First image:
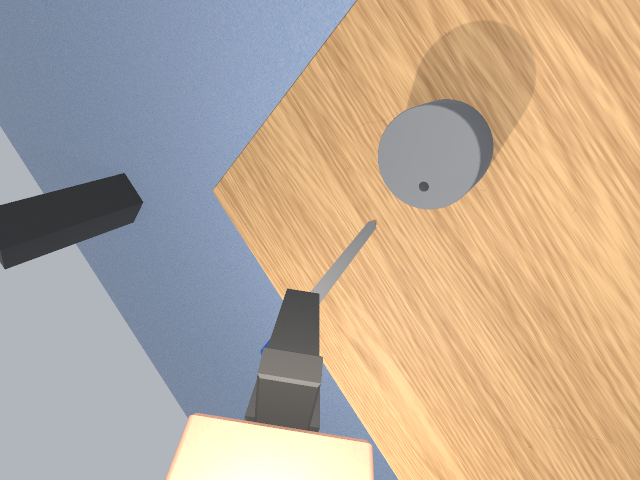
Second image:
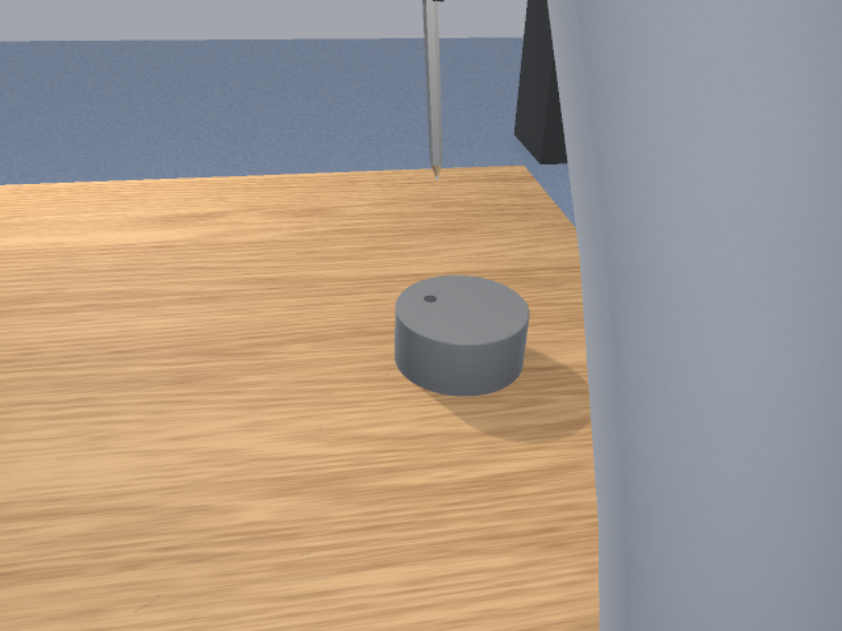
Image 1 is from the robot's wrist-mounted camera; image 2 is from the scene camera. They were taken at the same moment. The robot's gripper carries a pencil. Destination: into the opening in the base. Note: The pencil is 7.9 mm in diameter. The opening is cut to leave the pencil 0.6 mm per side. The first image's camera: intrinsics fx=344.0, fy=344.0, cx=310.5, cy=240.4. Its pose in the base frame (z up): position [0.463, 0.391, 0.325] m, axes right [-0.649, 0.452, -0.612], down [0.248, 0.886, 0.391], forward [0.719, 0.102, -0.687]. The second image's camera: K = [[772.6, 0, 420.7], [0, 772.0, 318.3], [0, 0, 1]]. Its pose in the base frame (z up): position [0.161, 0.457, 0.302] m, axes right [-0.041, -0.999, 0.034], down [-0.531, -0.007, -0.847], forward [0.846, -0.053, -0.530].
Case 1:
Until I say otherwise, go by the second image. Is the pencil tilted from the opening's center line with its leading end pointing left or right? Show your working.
Leading end at (437, 179)
50 mm back along its center line: (434, 104)
If it were straight, that would be at (440, 98)
The difference has a component of 6.5 px left
At about 1.75 px/mm, that's 6.5 / 1.75 = 3.7 mm
Its tail end leans asin(3.7 / 50) = 4° that way, so its leading end points right
Answer: Right

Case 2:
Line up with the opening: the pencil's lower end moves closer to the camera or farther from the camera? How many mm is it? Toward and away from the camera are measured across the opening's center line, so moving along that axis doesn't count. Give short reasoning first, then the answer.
The second image: leading end at (437, 179), opening at (430, 298)
The first image: leading end at (376, 219), opening at (423, 186)
Let g be the gap along the axis, d the offset away from the second image's camera, and s the offset to the right in the second image
s ≈ 0.8 mm
In the second image it looks 72.7 mm out along the axis: 0.86 g + 0.51 d = 72.7
In the first image it looks 38.4 mm out along the axis: 0.45 g + 0.85 d - 0.27 s = 38.4
Solving: g = 83.9 mm, d = 1.0 mm
Answer: Closer, 1.0 mm

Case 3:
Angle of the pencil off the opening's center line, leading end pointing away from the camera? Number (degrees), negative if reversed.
11
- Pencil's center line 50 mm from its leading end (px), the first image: (352, 250)
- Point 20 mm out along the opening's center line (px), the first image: (414, 193)
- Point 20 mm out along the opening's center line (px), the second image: (431, 272)
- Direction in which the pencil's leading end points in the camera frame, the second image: [0.05, 0.73, 0.68]
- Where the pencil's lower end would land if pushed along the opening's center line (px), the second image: (431, 298)
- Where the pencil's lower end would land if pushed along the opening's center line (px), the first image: (422, 186)
